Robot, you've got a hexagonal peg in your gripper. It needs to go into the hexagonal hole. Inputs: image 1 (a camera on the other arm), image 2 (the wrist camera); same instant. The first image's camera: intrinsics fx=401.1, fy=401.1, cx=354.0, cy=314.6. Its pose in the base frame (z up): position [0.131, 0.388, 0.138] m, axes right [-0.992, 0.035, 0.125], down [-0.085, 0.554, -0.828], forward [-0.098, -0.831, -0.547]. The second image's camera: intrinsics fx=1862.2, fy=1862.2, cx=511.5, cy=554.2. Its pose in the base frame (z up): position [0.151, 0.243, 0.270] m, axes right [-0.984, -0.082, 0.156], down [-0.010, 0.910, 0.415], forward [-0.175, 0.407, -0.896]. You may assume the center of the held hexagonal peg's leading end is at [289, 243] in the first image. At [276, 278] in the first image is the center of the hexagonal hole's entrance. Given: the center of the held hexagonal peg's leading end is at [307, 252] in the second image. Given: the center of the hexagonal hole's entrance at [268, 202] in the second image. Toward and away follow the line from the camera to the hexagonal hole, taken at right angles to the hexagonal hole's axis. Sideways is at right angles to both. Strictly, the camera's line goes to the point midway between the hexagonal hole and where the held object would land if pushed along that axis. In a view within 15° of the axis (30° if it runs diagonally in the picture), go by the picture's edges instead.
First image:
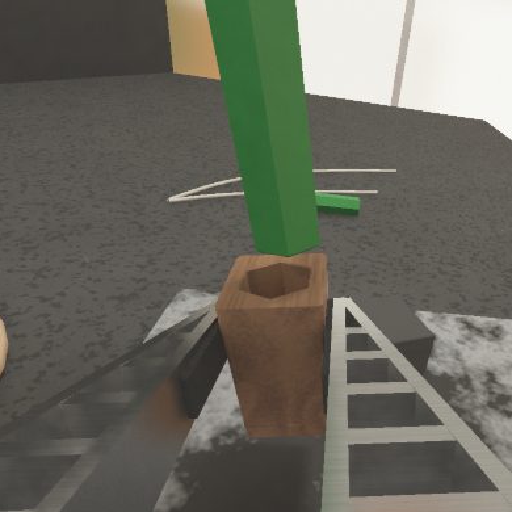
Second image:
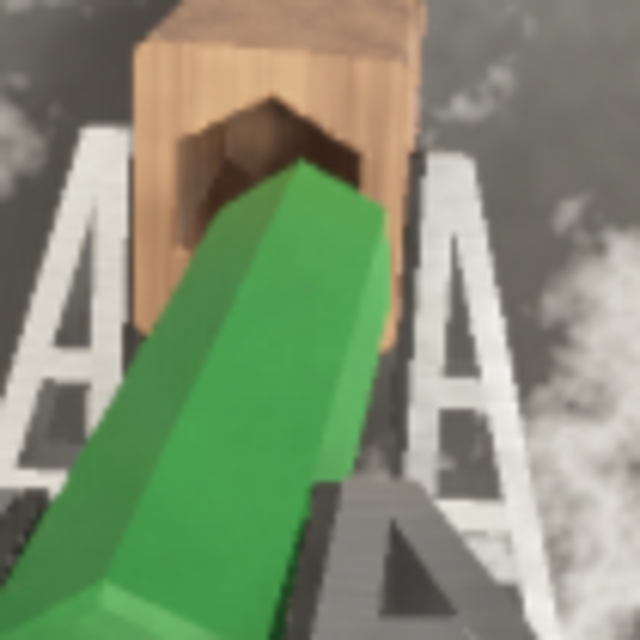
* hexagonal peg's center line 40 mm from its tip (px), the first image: [261, 58]
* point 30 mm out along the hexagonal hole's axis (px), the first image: [260, 164]
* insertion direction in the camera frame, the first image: [0.01, 0.83, 0.56]
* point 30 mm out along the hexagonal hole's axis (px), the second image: [232, 287]
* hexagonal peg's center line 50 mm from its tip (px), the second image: [227, 458]
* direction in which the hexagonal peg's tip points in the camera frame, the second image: [0.02, -0.44, 0.90]
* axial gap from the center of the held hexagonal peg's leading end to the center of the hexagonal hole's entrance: 11.0 mm
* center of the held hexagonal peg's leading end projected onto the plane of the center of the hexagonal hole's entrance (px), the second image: [316, 223]
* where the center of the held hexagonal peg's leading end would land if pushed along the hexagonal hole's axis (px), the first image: [293, 280]
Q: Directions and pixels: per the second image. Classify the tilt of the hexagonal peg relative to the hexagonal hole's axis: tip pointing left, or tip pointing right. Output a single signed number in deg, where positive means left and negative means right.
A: -1
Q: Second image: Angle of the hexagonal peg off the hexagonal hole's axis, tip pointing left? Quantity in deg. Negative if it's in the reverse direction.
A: -1
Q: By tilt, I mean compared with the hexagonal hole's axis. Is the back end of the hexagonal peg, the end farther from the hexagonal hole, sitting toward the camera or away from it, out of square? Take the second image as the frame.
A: Away from it
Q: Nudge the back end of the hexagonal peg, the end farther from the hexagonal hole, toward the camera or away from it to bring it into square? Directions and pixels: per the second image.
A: Toward the camera
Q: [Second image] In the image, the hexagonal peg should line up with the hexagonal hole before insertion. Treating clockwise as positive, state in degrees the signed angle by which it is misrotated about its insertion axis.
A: -5°
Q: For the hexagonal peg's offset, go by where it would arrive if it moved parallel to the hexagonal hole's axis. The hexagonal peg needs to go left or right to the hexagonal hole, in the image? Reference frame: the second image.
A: Left
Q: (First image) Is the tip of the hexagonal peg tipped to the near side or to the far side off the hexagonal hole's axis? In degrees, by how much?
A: far side, 1°
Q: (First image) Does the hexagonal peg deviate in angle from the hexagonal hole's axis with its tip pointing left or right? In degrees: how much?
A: right, 2°
